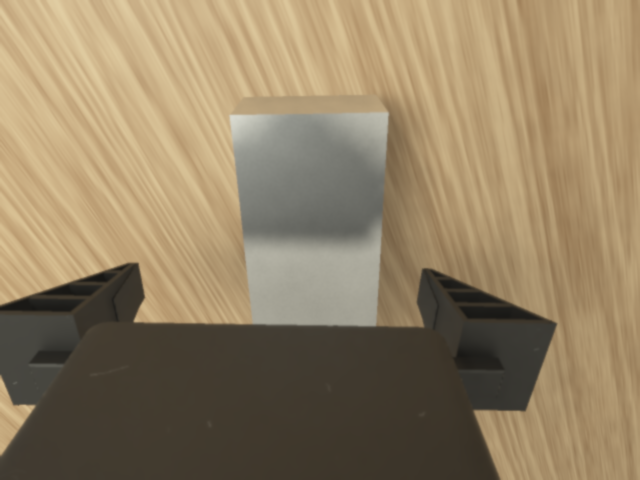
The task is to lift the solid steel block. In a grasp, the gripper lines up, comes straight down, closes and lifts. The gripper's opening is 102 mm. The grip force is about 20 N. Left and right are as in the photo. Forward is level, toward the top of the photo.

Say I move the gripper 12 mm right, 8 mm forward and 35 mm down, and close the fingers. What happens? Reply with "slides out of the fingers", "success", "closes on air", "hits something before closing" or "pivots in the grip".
success

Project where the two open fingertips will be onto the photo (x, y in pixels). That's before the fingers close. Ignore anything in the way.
(194, 220) and (430, 225)

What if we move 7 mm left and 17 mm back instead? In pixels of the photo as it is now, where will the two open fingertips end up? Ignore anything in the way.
(132, 316) and (397, 321)

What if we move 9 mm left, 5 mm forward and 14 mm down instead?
(130, 250) and (390, 255)

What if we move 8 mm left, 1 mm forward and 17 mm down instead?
(135, 255) and (390, 260)

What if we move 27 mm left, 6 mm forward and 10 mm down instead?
(75, 253) and (344, 258)

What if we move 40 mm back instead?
(160, 361) and (408, 365)

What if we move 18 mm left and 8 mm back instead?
(98, 299) and (369, 304)

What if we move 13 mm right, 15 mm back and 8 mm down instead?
(188, 299) and (442, 303)
